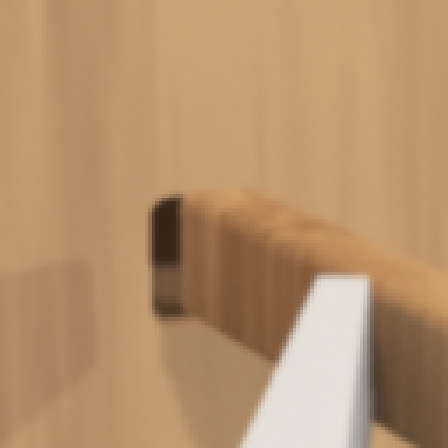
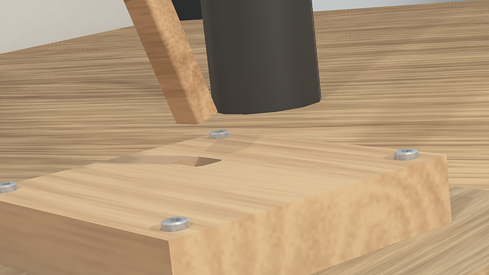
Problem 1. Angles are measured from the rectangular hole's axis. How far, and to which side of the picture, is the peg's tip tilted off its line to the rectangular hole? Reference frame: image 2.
15.5° to the right
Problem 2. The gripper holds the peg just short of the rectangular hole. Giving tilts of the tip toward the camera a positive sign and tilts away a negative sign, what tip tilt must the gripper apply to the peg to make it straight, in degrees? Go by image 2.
+8.4°
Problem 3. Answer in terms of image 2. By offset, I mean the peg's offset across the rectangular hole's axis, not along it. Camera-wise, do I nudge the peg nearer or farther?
farther
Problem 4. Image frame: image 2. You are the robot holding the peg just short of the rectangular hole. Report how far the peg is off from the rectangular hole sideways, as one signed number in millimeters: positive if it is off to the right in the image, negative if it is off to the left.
+1.0 mm
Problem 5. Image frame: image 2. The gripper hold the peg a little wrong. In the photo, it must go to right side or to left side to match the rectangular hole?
Left side
